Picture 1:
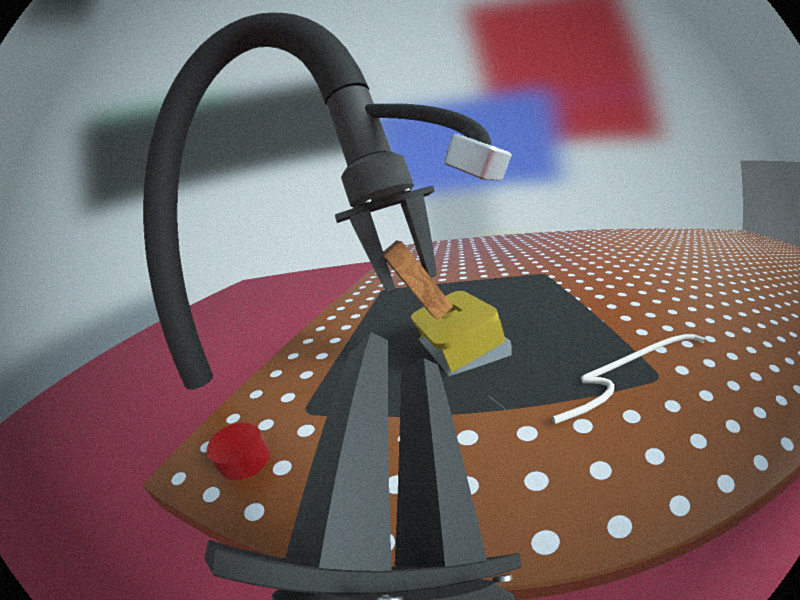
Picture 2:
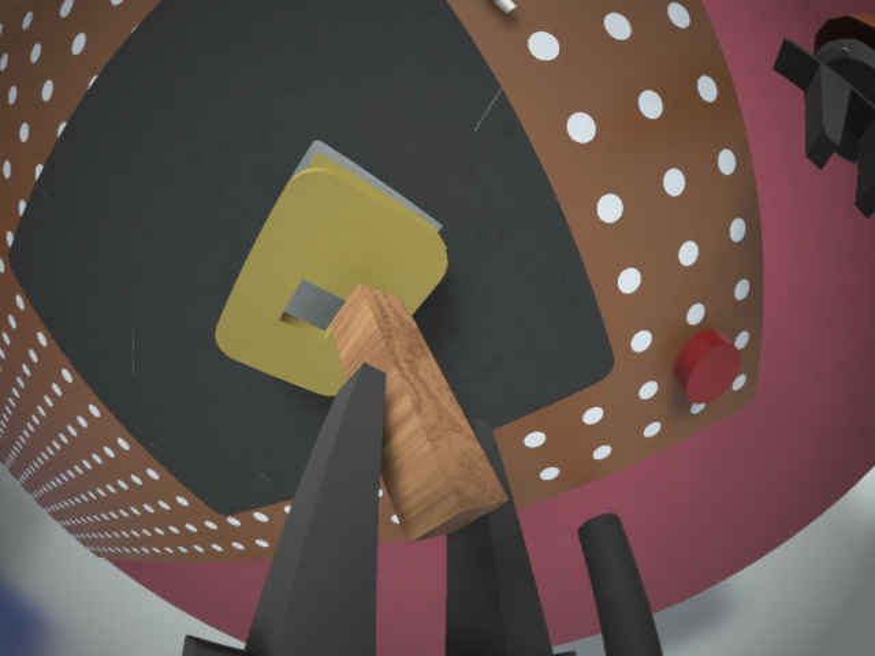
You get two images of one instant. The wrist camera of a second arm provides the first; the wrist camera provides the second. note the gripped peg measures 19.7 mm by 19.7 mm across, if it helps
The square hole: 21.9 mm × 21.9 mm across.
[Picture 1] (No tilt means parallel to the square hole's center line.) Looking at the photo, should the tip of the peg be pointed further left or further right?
It should be pointed further left.

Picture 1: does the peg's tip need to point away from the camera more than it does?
no

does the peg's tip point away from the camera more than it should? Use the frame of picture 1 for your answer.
yes

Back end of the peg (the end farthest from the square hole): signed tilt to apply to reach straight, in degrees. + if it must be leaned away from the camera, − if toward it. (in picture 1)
3°

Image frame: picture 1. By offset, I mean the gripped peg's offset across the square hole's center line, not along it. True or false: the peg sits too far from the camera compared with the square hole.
False

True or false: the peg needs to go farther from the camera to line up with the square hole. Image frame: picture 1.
True

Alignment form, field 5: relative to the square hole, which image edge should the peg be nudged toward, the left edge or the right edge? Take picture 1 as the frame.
Right edge

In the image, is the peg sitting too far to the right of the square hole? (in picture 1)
No

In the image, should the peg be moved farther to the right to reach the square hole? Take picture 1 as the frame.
Yes
